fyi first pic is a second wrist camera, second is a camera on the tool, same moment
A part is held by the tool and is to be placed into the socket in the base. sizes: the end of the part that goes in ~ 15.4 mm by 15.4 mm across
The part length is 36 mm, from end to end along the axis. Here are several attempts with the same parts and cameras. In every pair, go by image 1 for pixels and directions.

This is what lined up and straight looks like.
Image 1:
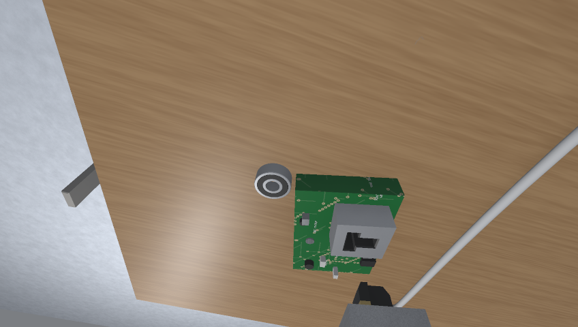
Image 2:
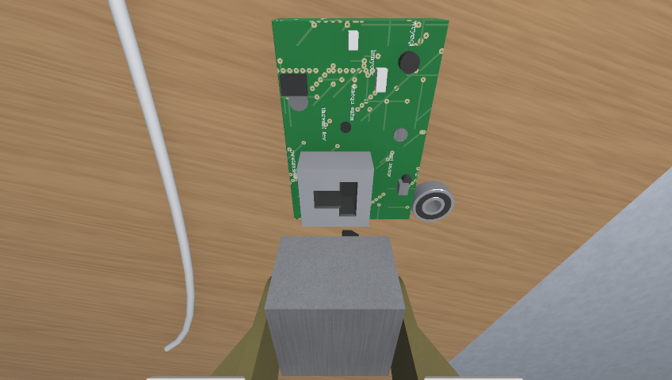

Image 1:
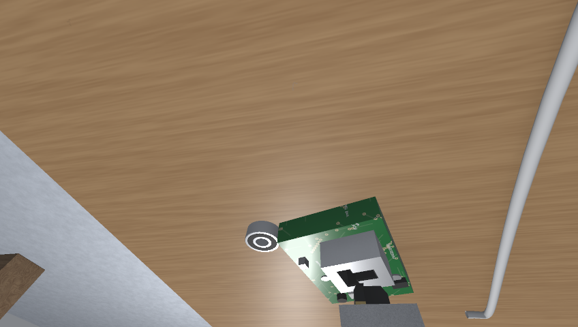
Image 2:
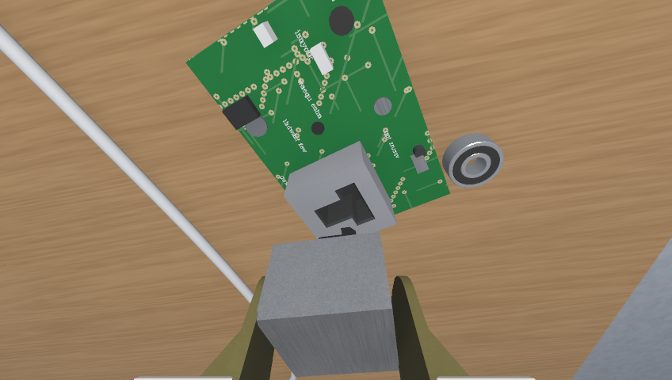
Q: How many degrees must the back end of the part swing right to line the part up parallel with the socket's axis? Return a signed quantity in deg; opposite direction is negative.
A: -1
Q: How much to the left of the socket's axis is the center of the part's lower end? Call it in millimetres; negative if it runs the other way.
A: -3.7
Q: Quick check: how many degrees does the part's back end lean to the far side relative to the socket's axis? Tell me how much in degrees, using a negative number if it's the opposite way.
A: -2

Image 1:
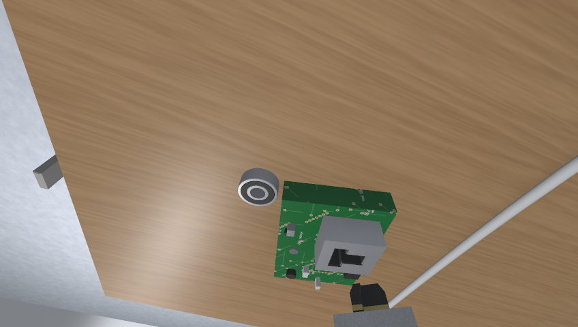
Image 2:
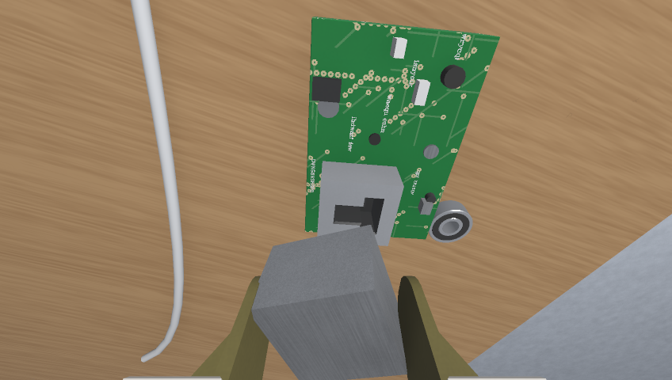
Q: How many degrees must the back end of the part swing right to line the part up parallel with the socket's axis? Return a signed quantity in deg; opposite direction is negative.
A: -4
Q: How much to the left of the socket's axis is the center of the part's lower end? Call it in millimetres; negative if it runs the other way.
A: -6.9
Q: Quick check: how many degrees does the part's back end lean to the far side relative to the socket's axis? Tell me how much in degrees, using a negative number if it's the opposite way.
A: 4
